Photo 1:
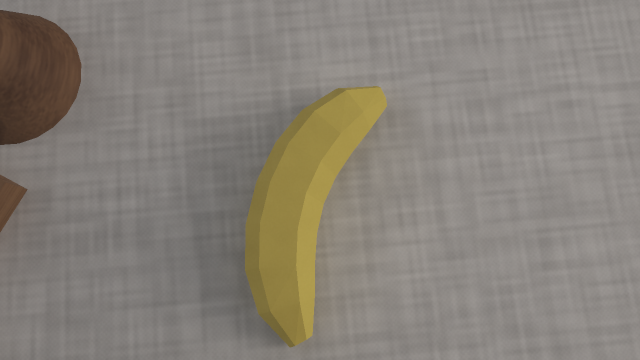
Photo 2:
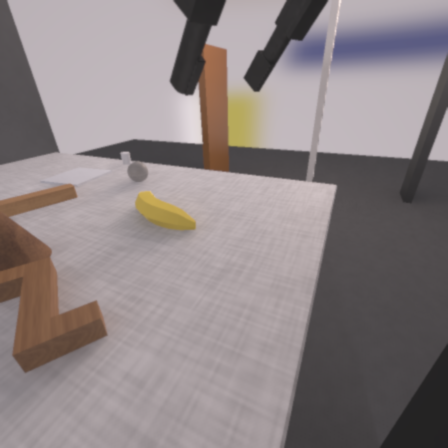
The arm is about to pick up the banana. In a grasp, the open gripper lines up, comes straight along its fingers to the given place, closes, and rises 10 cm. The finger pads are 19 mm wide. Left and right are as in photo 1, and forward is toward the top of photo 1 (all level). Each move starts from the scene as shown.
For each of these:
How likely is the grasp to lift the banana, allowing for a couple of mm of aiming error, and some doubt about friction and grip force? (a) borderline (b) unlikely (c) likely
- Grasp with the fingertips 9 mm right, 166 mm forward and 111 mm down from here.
b
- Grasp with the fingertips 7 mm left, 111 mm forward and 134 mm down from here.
a
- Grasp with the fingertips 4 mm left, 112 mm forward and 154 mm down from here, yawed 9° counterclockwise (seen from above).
c
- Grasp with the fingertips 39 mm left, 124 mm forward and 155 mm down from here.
b
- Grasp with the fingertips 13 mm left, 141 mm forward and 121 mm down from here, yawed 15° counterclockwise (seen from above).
b
